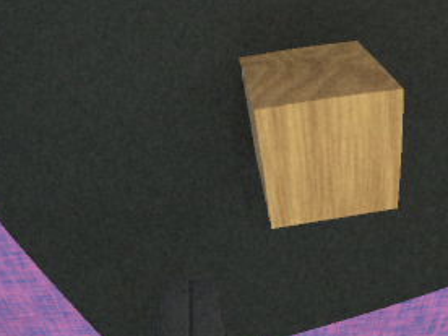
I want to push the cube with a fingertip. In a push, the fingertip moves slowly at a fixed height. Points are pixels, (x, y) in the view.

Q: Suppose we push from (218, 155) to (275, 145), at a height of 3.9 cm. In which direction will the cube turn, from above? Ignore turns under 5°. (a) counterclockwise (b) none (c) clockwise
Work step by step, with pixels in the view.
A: In the view, it goes mostly right.
The center of mass is at (318, 128). Projected to the push's height, it's at (323, 138).
The push's line passes through the center of mass.
Pushing right, through the center of mass, slides it with almost no turn.
Answer: b
